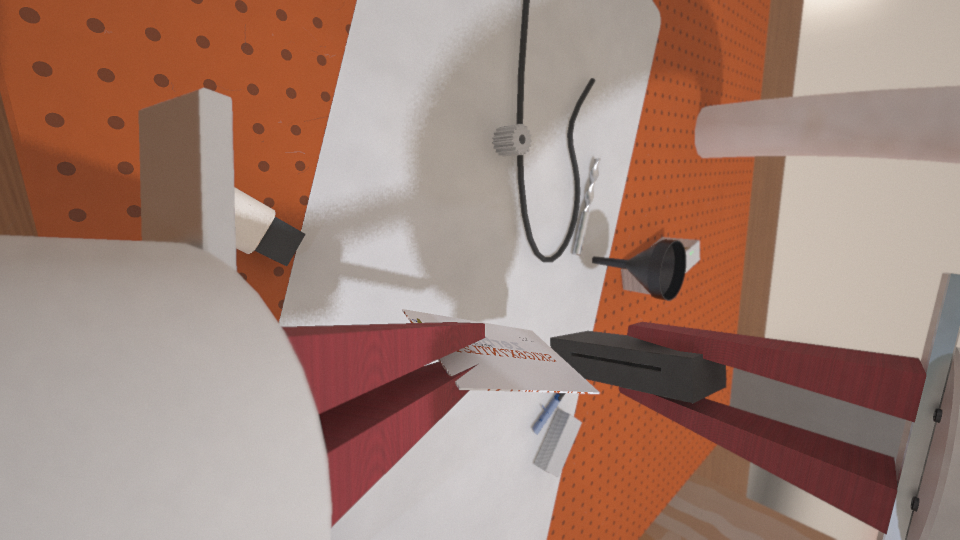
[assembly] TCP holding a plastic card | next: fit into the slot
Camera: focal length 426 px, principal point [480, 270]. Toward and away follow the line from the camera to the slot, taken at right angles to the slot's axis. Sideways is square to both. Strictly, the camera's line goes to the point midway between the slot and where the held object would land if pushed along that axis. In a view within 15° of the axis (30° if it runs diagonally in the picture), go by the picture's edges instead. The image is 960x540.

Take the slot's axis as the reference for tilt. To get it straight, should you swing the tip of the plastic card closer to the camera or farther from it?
closer
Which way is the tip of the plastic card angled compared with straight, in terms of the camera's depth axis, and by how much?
Away from the camera, 5°
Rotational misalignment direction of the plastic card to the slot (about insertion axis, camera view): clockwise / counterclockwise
clockwise
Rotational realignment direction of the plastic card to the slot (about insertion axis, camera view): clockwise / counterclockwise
counterclockwise
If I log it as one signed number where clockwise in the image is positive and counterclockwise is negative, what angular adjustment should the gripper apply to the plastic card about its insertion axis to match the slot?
-28°
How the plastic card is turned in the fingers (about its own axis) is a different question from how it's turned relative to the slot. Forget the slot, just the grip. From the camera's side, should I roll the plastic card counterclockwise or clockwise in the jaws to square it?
counterclockwise
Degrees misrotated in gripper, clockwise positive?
+28°
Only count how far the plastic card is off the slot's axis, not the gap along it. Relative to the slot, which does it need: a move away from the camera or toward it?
toward
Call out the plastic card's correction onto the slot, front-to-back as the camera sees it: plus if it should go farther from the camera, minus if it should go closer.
-11.2 mm
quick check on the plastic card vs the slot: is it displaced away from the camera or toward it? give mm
away from the camera, 11.2 mm
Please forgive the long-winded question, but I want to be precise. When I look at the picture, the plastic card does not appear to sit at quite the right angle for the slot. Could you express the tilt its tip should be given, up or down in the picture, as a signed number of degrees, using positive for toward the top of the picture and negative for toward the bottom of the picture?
+12°
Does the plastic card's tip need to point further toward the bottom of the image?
No
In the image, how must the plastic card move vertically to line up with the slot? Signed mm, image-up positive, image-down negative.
-7.1 mm
